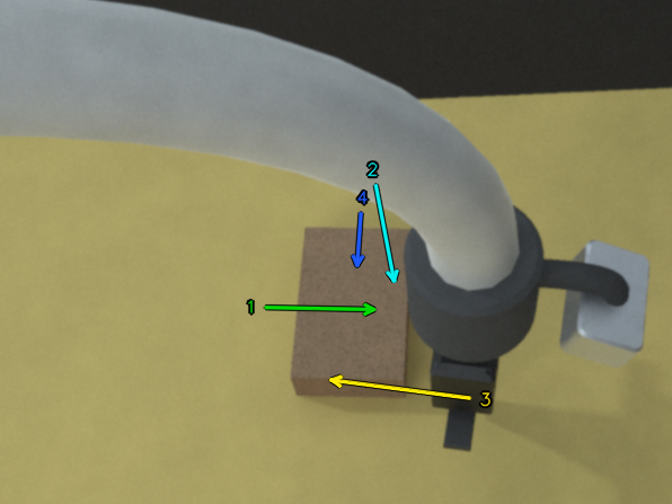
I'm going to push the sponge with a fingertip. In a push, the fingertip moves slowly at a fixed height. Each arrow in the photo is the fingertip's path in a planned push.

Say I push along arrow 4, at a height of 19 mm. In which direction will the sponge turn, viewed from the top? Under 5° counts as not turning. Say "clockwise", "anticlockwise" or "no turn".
no turn
